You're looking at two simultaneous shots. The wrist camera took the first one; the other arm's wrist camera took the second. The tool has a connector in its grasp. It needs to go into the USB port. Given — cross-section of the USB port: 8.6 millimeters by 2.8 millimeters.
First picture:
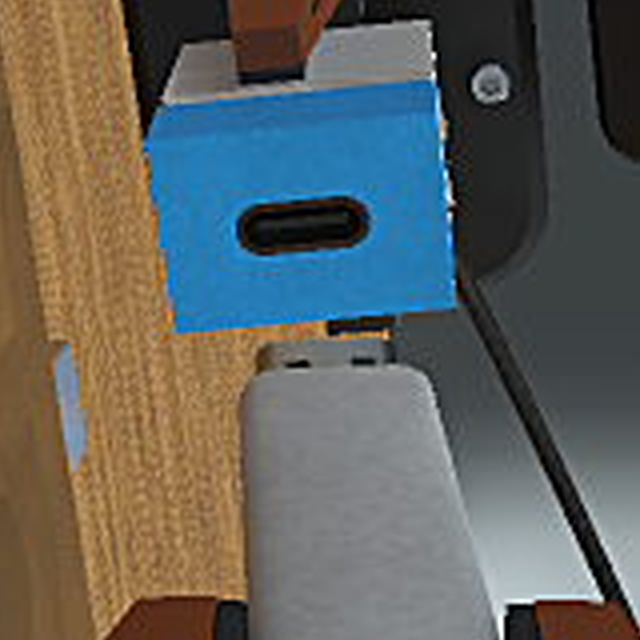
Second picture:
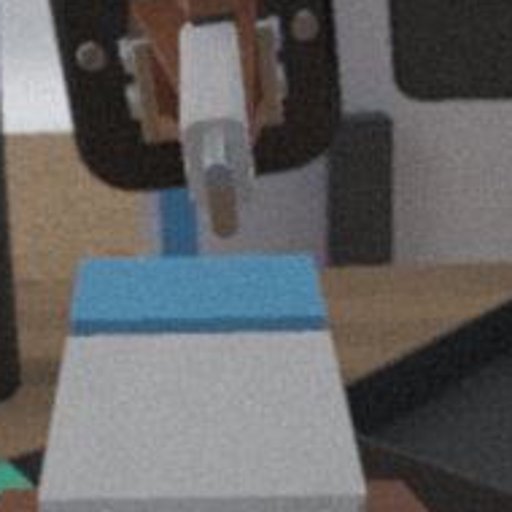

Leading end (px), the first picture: (326, 358)
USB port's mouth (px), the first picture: (302, 226)
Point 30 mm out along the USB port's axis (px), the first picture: (276, 430)
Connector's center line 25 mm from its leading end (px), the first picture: (365, 614)
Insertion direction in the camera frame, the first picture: [0.03, -0.31, 0.95]
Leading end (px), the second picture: (221, 200)
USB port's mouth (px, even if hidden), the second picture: (199, 392)
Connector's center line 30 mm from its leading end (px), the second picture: (212, 68)
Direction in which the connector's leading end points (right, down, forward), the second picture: [0.00, 0.48, -0.88]
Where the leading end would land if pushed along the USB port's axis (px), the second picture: (232, 355)
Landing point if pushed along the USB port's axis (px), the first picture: (339, 192)
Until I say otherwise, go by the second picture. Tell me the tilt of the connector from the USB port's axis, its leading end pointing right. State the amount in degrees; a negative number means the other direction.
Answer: 0
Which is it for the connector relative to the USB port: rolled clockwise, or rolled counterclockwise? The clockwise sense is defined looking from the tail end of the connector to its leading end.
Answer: Clockwise
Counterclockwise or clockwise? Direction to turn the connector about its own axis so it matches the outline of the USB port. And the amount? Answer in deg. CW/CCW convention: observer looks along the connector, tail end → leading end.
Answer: Counterclockwise, 6 degrees
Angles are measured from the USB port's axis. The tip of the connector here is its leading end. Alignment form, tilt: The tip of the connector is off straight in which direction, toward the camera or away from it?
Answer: The tip is off straight by 6° away from the camera.
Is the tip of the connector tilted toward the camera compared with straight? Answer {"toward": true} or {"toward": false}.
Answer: {"toward": false}
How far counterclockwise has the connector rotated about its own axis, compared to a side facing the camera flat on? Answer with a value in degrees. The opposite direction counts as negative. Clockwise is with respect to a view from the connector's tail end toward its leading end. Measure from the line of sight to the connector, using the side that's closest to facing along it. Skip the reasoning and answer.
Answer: -3
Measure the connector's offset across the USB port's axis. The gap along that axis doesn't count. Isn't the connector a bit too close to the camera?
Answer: Yes
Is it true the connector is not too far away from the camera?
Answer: Yes
